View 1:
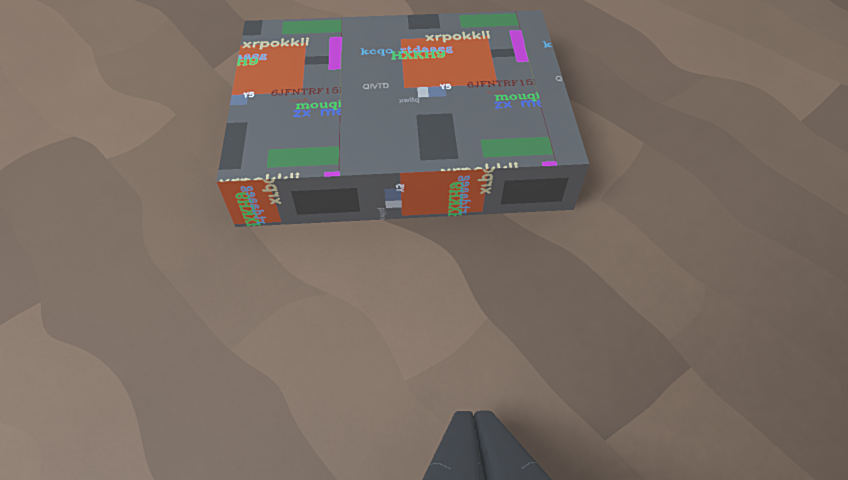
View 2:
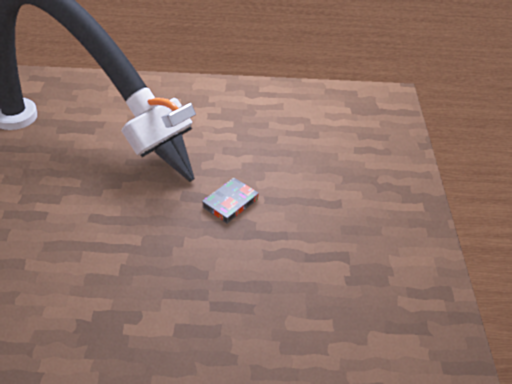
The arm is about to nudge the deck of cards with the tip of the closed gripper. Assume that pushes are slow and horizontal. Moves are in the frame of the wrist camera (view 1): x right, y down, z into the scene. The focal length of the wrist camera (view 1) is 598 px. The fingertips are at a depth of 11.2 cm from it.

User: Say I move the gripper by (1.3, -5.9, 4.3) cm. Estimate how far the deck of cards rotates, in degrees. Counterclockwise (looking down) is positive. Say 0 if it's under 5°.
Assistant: 15

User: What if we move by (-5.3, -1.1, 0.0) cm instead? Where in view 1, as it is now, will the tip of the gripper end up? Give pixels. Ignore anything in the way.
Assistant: (191, 380)

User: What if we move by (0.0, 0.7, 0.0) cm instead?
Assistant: (472, 479)

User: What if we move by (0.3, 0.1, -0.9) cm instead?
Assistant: (496, 461)
